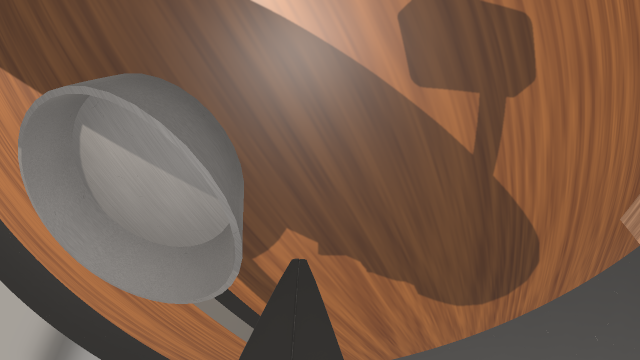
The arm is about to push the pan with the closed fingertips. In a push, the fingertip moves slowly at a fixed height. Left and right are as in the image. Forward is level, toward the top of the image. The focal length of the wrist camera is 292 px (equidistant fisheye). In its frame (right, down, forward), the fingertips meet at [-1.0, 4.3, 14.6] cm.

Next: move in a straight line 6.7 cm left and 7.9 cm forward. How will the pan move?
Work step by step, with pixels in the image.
The push goes from [299, 263] to [131, 126].
In the image, it goes mostly left.
The center of mass is at [146, 202]. Projected to the push's height, it's at [128, 229].
The push's line passes above the center of mass.
Pushing left, above the center of mass, turns it counterclockwise.
Answer: It slides, and turns counterclockwise by about 35° (seen from above).

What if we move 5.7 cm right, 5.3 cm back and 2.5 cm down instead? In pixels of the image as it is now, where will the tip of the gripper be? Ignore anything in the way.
[386, 281]

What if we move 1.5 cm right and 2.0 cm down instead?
[328, 236]
